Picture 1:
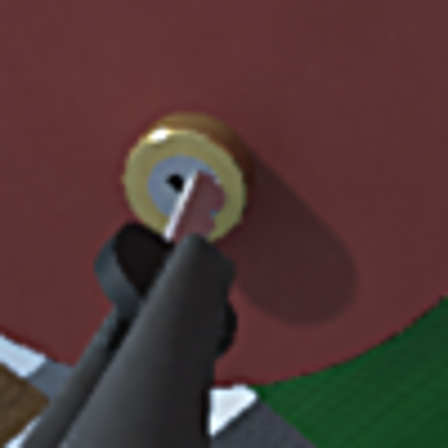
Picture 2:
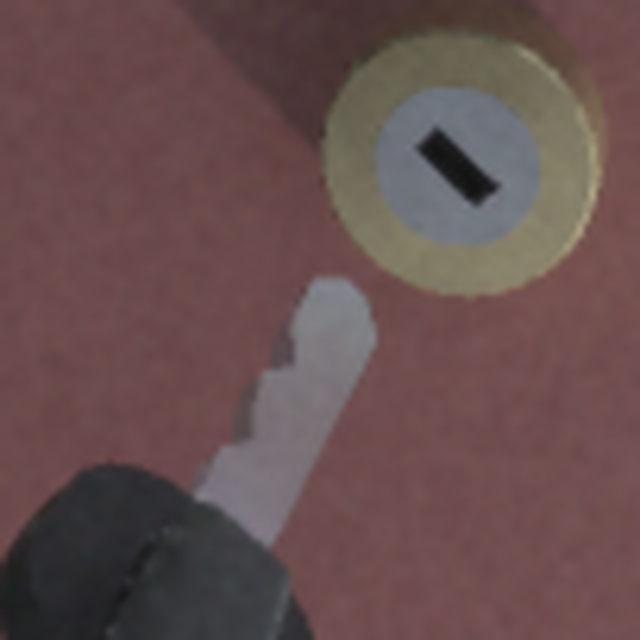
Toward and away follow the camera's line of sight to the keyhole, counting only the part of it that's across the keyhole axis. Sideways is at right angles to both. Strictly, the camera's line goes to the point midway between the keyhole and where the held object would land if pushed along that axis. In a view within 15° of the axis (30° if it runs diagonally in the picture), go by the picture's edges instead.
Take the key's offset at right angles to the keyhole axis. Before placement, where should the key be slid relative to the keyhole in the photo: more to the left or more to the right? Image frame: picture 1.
It should be slid more to the left.
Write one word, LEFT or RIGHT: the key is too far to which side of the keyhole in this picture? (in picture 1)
RIGHT
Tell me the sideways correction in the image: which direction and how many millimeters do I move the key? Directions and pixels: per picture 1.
Left, 2.9 mm
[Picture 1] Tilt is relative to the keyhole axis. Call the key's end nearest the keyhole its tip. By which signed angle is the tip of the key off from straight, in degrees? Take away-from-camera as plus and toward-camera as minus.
+7°
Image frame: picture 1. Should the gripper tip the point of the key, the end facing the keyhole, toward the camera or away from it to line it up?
Toward the camera
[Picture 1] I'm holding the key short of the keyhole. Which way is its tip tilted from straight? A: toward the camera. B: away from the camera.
B
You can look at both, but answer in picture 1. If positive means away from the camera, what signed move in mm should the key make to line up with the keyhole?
+8.7 mm
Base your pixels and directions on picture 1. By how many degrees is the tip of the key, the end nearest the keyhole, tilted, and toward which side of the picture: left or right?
2° to the left
